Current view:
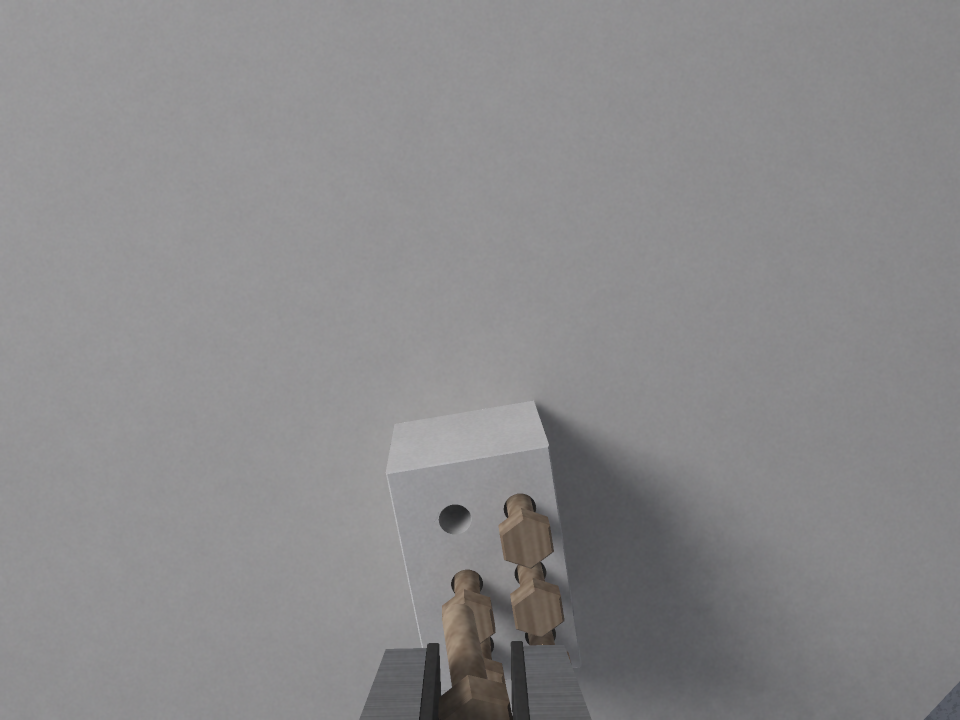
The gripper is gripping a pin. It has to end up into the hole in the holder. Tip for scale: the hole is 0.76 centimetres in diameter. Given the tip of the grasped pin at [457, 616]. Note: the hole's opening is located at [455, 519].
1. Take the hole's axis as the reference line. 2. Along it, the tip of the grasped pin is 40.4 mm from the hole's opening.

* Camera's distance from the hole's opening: 19.2 cm
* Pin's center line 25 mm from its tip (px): [474, 710]
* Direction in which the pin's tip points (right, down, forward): [-0.14, -0.27, 0.95]
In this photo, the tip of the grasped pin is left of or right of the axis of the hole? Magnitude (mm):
Right, 0.1 mm
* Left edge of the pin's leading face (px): [441, 618]
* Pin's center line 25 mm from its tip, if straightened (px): [460, 707]
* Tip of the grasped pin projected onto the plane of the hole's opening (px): [455, 518]
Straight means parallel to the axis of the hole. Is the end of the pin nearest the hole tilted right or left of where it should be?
left
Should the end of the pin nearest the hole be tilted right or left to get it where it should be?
right
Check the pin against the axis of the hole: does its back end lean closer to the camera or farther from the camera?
Farther
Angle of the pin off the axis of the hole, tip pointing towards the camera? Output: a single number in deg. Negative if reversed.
+2
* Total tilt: 5 degrees
